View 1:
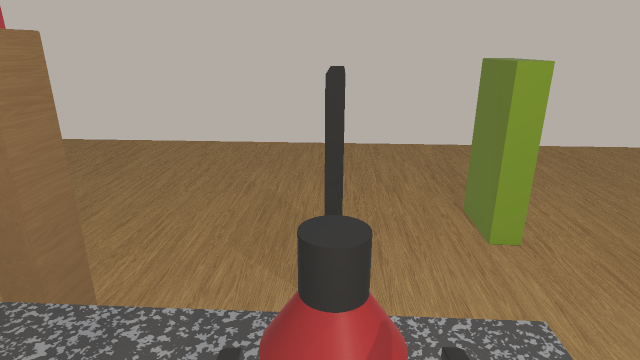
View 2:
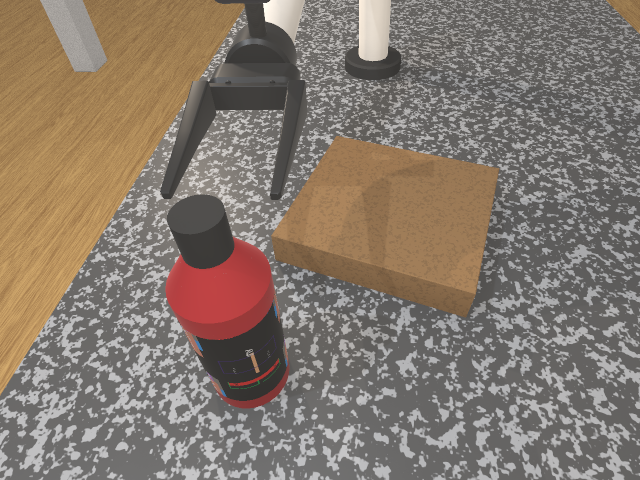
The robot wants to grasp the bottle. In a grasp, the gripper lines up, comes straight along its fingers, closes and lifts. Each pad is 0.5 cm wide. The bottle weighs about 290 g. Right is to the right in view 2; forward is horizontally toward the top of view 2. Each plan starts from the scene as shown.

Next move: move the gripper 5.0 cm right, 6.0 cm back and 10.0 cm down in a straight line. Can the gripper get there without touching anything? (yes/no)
no

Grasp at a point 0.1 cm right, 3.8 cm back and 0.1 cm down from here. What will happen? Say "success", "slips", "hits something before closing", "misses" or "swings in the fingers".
success
